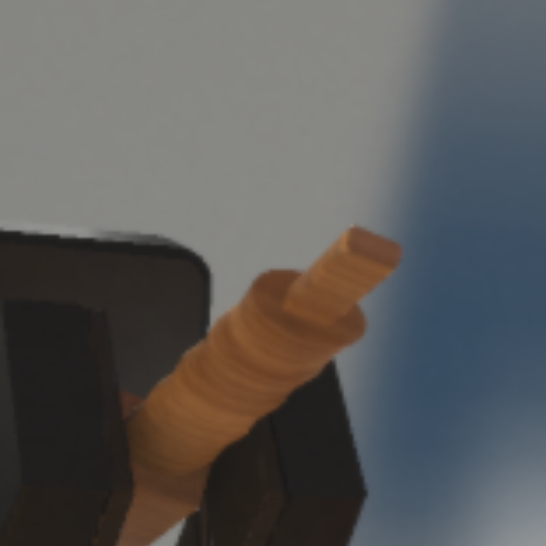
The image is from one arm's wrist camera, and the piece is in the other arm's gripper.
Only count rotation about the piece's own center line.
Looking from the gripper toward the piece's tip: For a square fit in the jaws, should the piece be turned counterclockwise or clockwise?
Clockwise
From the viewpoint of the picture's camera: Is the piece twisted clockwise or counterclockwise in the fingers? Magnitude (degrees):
Clockwise, 18°
